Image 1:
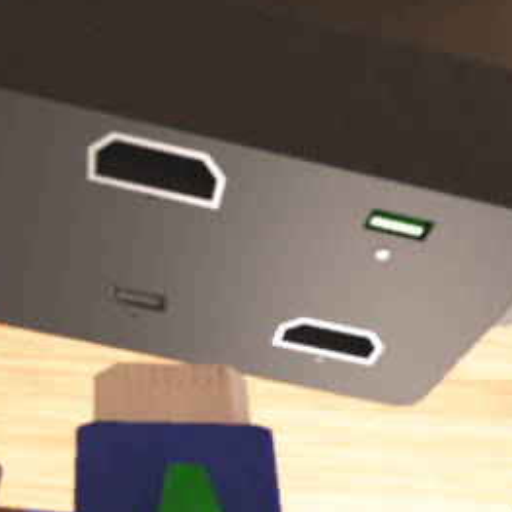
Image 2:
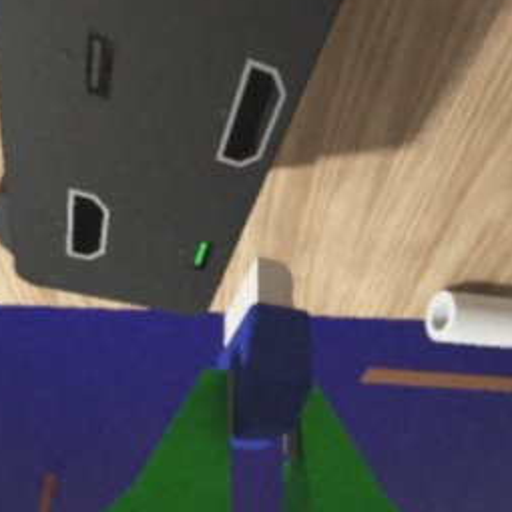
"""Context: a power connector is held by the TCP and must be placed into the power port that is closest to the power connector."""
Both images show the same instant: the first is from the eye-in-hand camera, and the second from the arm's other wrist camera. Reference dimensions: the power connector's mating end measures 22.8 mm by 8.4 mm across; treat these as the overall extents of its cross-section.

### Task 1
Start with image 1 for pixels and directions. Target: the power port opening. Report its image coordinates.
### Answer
[156, 169]
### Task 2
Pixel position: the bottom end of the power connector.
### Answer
[170, 379]
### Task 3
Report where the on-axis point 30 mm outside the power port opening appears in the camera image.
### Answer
[128, 294]
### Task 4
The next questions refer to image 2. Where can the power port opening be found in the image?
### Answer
[251, 120]
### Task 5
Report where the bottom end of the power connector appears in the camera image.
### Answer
[259, 291]
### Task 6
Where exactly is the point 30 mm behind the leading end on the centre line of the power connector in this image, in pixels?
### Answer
[258, 432]
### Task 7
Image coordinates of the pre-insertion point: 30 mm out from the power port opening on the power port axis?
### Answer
[256, 200]
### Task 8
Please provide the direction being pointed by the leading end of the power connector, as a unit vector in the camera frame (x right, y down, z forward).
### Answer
[0.00, -0.92, 0.38]
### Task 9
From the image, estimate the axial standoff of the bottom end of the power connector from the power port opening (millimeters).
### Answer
46.7 mm
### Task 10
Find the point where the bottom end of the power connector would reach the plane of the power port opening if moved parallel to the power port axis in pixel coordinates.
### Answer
[251, 156]
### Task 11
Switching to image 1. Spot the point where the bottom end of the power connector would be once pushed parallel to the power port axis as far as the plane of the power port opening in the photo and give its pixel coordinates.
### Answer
[207, 165]
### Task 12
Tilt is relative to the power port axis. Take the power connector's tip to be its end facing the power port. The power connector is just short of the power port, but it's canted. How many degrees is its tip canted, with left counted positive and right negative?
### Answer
+10°
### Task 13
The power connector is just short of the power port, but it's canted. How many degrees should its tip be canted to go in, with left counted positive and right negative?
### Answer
-10°
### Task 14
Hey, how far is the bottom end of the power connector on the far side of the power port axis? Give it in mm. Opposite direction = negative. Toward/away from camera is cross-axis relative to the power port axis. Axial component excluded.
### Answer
-3.3
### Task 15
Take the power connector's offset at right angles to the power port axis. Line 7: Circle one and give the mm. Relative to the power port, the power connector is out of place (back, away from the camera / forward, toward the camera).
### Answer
Forward, toward the camera, 3.3 mm
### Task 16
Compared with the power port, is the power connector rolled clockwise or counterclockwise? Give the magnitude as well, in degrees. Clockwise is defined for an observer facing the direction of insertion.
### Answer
counterclockwise, 3°
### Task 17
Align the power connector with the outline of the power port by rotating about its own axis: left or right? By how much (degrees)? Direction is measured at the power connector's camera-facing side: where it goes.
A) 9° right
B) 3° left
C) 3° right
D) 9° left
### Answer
C
